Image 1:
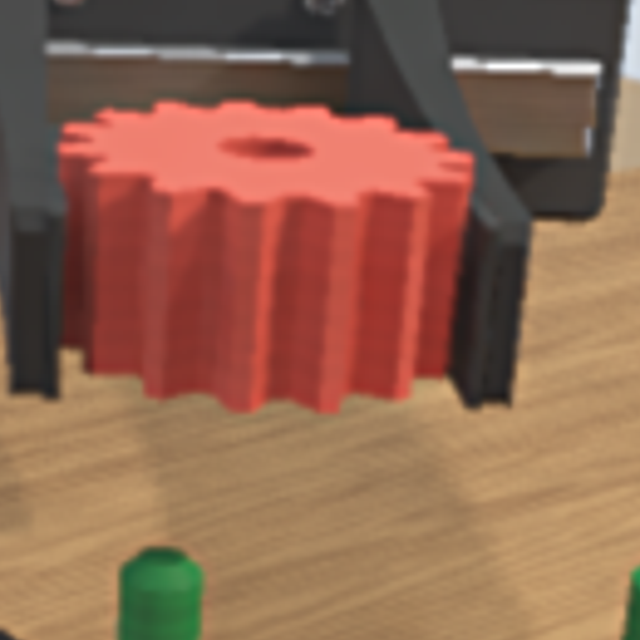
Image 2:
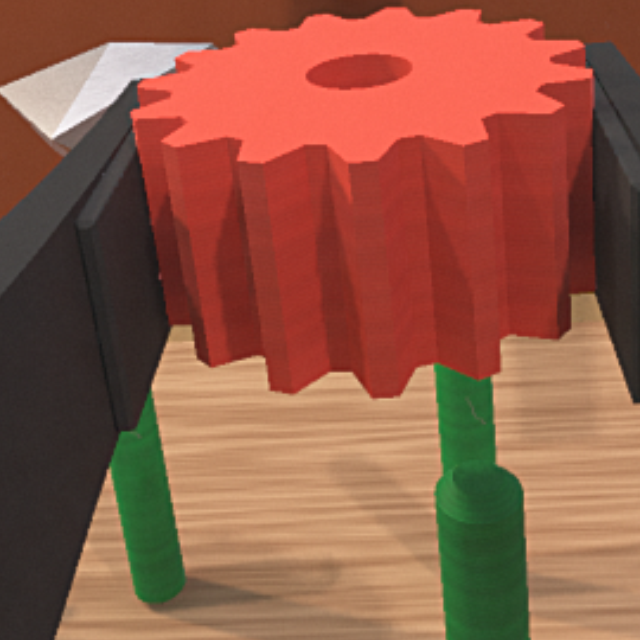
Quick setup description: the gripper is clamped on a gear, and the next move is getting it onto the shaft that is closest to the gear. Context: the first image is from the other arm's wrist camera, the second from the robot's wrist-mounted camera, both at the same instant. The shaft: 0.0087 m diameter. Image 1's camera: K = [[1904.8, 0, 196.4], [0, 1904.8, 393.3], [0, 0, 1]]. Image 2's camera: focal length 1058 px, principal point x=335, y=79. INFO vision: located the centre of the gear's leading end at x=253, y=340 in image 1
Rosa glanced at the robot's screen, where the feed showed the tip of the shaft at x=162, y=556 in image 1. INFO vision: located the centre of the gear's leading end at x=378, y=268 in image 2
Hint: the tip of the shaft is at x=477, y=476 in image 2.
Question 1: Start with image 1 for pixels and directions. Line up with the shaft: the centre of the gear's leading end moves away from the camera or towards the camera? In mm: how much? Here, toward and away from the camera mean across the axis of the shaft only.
0.5 mm towards
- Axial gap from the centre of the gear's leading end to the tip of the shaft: 23.4 mm
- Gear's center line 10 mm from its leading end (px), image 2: x=368, y=168
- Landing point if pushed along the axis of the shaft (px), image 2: x=398, y=478
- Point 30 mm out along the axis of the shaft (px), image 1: x=176, y=273
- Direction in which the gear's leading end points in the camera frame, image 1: [-0.05, 0.93, 0.36]
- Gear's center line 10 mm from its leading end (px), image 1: x=259, y=241

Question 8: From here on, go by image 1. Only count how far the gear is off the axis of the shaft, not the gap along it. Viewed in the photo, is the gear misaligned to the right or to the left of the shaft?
Right
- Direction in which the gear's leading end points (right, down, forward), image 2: [0.10, 0.94, 0.32]
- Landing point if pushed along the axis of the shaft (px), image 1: x=239, y=558
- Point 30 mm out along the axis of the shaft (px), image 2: x=459, y=199
